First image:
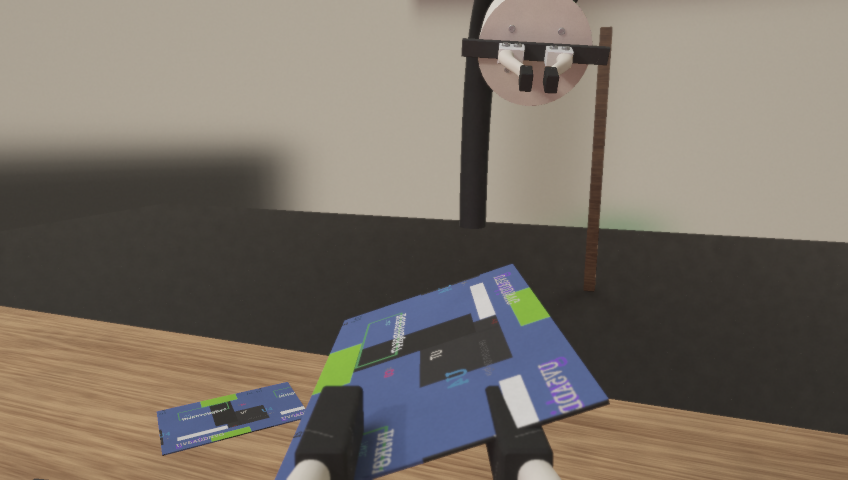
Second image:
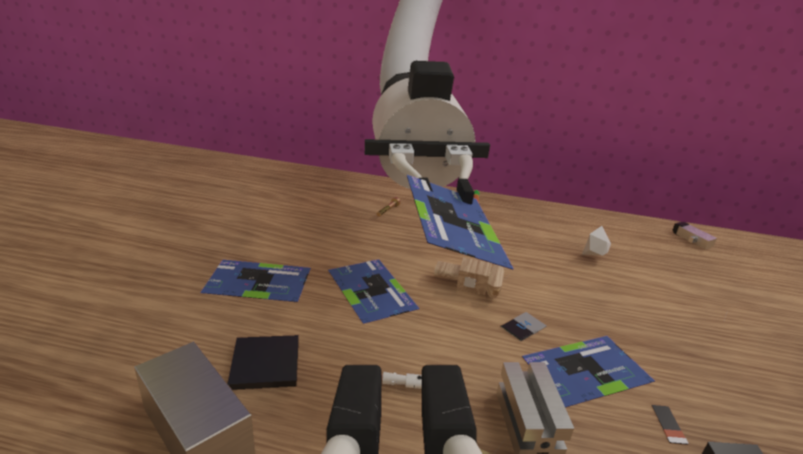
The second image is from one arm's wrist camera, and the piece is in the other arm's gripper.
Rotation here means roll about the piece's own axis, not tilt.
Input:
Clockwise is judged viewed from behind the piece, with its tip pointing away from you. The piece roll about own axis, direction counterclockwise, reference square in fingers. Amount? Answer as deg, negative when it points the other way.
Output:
19

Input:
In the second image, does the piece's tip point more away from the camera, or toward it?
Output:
toward
